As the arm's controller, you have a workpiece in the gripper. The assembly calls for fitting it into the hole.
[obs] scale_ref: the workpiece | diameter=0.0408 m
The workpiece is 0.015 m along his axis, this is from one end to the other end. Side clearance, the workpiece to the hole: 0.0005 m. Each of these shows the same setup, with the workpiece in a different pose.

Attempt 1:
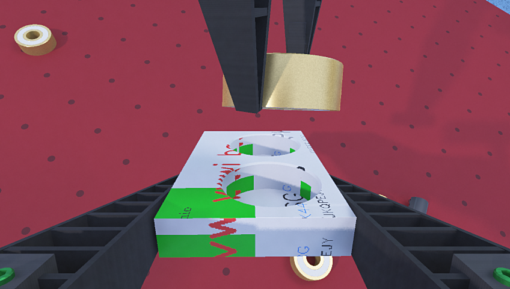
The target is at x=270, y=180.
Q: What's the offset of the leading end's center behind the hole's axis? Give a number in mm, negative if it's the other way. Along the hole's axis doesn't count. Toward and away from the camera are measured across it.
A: -10.4
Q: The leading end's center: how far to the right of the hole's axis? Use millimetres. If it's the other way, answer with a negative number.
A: 3.0
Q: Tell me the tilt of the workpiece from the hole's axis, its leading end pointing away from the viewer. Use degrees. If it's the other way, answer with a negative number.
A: -12
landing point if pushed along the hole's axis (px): x=277, y=192

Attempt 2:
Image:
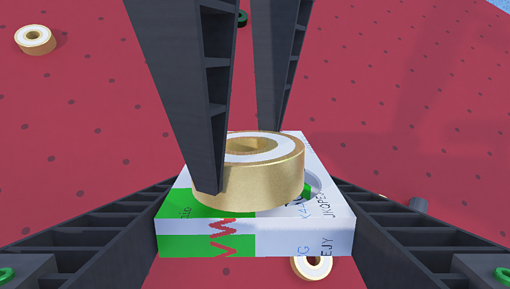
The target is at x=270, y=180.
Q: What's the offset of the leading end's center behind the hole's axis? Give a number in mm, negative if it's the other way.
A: -15.8
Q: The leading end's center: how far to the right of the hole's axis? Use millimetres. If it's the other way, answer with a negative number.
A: -8.8
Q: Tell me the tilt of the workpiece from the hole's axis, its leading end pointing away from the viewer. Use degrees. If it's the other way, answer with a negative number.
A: -1
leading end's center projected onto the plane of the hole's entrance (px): x=248, y=198

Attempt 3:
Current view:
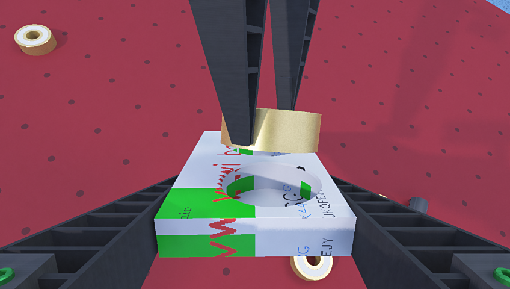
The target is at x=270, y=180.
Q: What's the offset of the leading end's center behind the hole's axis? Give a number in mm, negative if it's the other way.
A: 2.8
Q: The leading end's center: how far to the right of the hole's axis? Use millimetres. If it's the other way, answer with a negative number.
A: -1.0
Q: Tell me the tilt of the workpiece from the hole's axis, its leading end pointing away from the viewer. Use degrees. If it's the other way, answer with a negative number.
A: -13
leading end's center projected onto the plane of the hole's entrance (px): x=267, y=177

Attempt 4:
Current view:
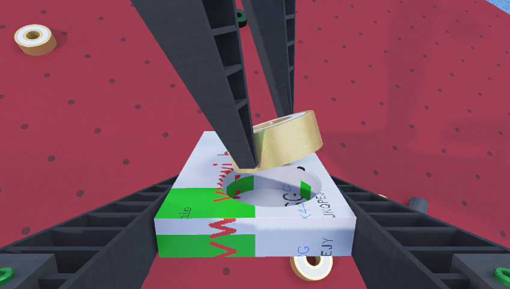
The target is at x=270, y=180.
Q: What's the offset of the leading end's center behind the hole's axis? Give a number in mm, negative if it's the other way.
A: 7.7
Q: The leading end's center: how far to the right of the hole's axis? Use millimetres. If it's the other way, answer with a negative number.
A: 3.0
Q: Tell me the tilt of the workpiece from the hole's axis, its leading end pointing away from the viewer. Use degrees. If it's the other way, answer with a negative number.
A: -9
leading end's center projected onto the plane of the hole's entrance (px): x=277, y=173

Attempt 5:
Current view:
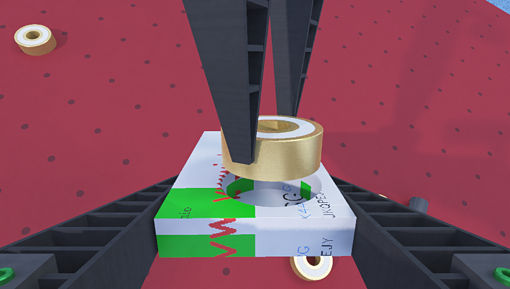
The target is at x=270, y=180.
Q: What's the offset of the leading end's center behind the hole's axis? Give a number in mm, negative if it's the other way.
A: 0.0
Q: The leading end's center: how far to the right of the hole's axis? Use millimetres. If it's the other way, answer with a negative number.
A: 0.0
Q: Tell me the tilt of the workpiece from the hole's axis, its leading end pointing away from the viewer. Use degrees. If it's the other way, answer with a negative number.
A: 0
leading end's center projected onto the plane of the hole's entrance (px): x=270, y=180

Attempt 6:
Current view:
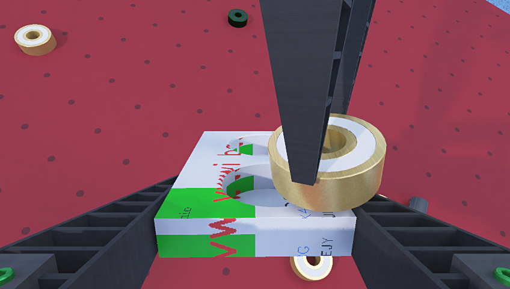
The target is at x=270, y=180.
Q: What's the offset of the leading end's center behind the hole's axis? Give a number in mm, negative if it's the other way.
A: -5.8
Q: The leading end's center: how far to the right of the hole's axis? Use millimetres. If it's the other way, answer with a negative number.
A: 21.5
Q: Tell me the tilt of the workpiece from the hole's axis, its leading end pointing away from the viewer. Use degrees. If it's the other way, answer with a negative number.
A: 17
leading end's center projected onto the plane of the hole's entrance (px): x=322, y=190

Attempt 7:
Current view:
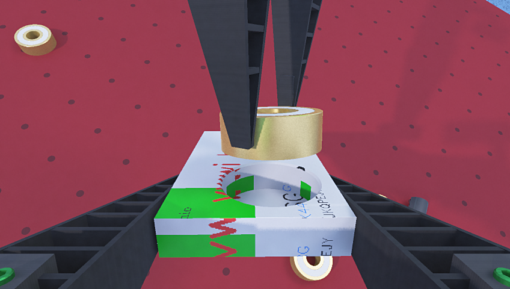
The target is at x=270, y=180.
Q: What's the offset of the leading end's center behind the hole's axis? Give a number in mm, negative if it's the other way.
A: 0.0
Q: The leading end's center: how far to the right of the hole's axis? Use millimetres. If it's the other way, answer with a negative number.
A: 0.0
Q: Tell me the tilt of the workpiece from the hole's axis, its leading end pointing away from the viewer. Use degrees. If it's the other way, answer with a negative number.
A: -6
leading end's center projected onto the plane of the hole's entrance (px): x=270, y=180

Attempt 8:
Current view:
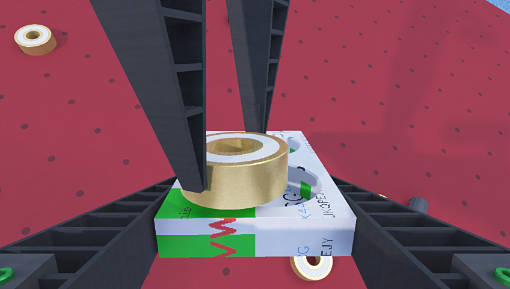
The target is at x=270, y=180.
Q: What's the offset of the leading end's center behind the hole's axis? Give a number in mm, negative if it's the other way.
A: -11.1
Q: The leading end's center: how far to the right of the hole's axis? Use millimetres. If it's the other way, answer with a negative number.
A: -14.5
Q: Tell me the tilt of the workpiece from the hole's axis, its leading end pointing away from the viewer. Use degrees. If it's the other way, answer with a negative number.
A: -1
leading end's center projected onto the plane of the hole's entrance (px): x=234, y=192
